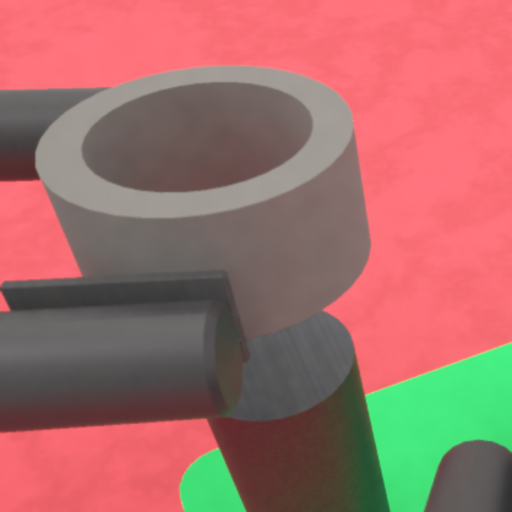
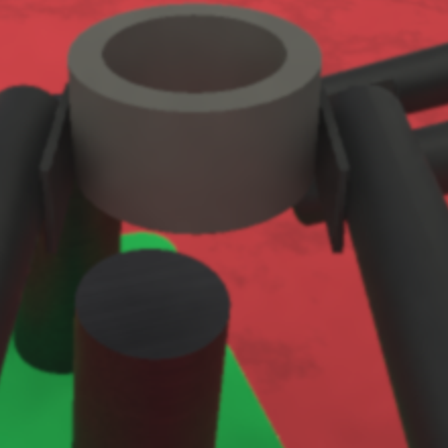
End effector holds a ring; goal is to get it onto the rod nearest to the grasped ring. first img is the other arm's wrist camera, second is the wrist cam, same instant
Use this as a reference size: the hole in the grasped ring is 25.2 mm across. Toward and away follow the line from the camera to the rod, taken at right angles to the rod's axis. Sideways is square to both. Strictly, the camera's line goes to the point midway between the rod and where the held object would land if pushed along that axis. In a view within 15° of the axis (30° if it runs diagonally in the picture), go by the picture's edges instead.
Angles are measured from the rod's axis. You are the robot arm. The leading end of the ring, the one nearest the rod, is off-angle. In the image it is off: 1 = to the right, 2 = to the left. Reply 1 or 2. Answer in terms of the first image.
2
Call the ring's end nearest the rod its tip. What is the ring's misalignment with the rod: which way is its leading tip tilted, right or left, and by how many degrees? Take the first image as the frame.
Left, 2 degrees
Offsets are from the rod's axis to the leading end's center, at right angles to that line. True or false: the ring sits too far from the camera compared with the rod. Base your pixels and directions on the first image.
False
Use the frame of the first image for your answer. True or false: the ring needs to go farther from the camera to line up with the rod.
True
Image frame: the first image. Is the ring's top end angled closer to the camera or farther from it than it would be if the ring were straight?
It's angled farther from the camera.
